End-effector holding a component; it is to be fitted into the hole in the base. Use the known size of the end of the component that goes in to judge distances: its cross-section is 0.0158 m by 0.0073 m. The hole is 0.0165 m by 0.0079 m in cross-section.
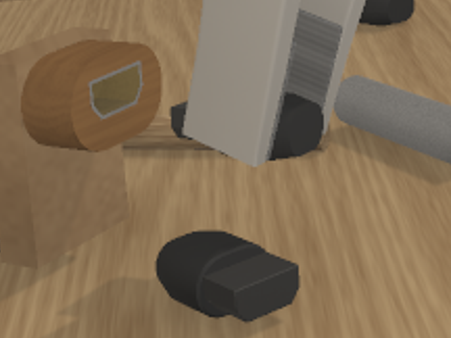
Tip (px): (190, 115)
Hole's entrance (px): (117, 91)
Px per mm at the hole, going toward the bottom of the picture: 4.5
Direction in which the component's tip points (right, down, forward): [-0.89, -0.01, 0.46]
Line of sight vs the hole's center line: 51°
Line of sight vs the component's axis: 57°
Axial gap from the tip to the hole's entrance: 18.5 mm
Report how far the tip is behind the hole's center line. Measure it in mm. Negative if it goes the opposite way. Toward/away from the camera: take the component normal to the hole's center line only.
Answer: 3.6
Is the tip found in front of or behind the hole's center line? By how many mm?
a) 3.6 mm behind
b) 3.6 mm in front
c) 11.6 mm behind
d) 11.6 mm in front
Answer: a
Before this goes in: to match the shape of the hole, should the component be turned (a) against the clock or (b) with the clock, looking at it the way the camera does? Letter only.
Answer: a
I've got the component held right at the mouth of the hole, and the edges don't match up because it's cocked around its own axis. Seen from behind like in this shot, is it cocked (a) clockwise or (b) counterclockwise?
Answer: a
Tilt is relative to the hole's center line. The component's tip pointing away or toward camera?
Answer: toward
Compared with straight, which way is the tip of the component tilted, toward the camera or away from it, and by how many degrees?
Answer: Toward the camera, 3°
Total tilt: 3°
